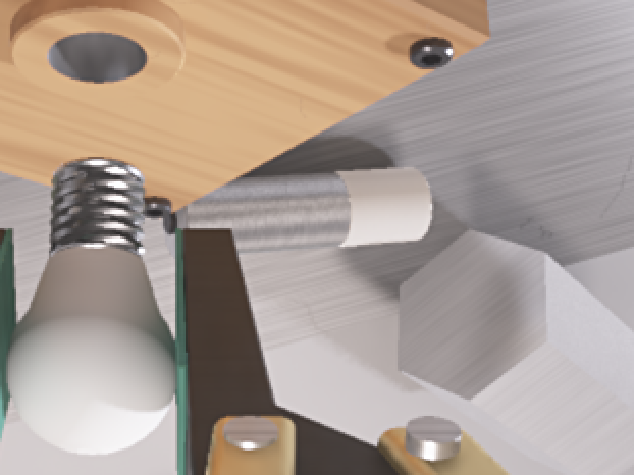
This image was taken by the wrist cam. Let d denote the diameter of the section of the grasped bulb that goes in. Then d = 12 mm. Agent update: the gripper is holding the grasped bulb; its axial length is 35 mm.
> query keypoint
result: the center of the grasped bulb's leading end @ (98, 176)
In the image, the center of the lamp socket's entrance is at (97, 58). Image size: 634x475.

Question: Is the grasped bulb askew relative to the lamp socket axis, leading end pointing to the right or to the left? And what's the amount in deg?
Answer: right, 0.7°
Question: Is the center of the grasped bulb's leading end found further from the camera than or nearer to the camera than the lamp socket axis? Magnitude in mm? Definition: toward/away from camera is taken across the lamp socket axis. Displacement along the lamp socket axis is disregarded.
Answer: further, 4 mm
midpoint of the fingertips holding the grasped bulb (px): (95, 295)
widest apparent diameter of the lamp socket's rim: 100 px
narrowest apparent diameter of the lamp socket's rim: 51 px
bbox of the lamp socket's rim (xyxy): [47, 31, 147, 83]
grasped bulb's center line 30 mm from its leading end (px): (91, 407)
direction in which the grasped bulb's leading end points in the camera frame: [0.01, -0.92, 0.38]
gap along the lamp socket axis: 15 mm
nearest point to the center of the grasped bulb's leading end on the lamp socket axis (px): (95, 162)
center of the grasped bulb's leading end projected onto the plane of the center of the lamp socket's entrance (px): (100, 73)
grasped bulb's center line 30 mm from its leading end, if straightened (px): (94, 407)
